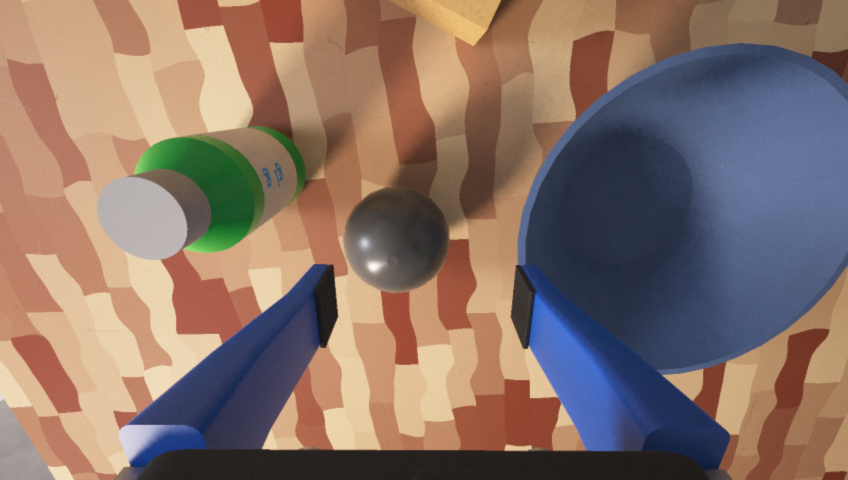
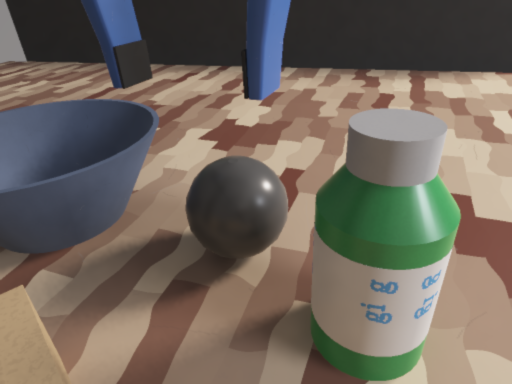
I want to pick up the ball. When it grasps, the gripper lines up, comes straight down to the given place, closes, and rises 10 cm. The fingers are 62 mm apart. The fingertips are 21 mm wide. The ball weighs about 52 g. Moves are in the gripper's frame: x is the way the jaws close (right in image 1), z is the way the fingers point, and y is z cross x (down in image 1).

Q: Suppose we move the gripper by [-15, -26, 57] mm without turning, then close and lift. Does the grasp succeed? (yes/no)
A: no

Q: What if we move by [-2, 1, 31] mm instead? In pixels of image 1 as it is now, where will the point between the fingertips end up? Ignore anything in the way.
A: [418, 257]

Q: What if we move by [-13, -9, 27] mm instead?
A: [392, 240]

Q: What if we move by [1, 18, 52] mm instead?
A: [427, 272]

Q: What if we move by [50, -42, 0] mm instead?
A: [585, 172]
